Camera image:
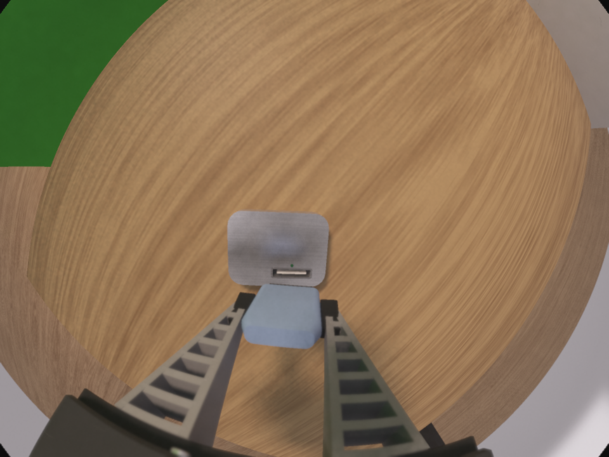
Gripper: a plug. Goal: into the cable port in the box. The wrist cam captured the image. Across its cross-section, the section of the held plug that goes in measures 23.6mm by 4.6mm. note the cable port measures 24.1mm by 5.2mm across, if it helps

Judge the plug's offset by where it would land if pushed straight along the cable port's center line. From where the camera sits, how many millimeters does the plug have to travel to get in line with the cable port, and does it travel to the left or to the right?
1.6 mm, to the right

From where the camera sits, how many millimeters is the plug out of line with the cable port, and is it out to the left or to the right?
1.6 mm, to the left

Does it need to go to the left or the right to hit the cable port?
right

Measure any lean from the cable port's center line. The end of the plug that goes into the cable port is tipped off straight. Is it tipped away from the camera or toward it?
away

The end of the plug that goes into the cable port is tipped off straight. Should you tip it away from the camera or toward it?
toward

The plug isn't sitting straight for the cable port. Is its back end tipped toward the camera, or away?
Toward

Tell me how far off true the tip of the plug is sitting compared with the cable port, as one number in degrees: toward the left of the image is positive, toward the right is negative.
-7°
